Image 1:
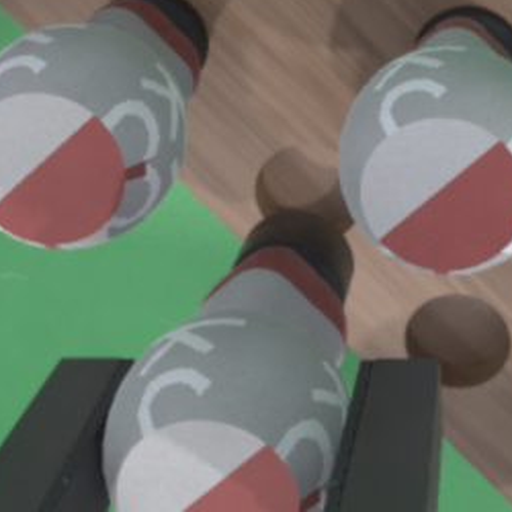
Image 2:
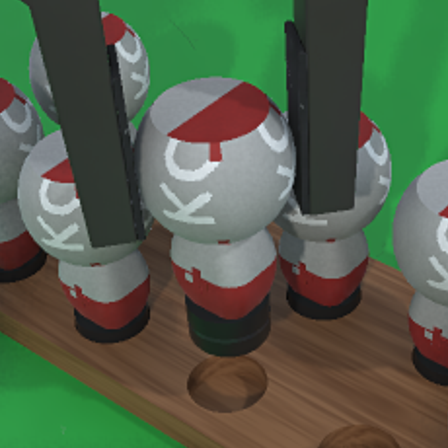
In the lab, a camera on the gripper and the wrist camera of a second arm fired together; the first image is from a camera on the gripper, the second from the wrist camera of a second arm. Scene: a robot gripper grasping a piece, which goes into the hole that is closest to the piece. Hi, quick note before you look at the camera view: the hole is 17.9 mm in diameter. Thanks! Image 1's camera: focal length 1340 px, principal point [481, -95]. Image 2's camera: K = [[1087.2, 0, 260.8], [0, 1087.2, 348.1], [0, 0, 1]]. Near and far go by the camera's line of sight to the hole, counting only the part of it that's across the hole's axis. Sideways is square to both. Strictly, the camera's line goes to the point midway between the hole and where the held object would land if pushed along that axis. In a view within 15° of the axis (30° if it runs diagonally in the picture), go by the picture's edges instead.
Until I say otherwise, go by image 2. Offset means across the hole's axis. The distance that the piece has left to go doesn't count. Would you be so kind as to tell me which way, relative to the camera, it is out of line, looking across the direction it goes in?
Toward the camera

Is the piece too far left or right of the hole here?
right

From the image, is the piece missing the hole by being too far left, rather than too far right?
No

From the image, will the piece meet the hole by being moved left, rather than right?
Yes
